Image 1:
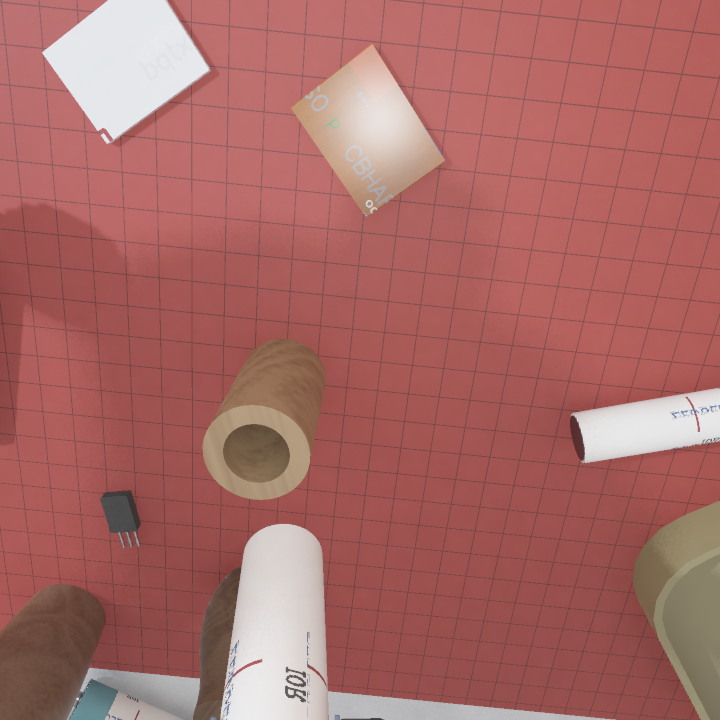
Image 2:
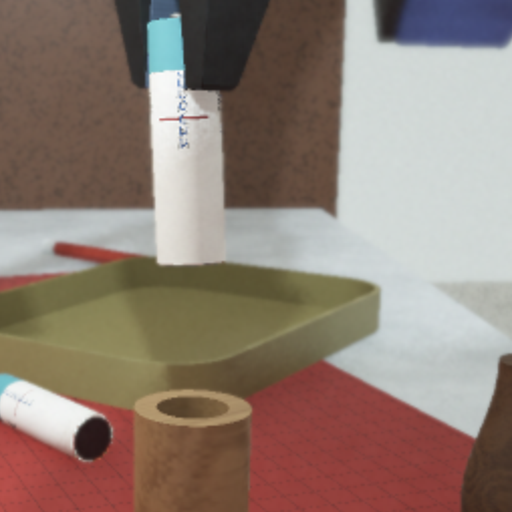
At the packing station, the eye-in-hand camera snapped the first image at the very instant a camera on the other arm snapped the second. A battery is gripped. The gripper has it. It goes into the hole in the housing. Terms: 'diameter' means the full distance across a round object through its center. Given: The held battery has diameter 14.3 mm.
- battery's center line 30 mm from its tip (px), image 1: (275, 698)
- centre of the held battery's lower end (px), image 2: (191, 262)

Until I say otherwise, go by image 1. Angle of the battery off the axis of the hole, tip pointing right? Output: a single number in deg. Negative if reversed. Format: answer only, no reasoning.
-6

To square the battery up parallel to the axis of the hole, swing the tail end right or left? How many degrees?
left, 6°
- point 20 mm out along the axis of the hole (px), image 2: (194, 313)

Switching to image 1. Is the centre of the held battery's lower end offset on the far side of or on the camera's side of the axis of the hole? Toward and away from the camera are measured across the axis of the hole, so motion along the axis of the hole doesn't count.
far side

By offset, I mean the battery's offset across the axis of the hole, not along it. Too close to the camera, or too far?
Too far.
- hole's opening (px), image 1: (256, 453)
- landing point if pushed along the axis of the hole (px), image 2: (189, 391)
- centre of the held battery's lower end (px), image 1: (283, 555)
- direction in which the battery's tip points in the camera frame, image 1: [-0.08, -0.36, 0.93]

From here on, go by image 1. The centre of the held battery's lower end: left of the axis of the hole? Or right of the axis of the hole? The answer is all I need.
right

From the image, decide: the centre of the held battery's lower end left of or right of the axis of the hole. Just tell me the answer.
right
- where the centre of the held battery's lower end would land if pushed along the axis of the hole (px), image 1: (301, 472)
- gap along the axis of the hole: 28 mm
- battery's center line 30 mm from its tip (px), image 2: (186, 118)
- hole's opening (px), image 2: (192, 407)
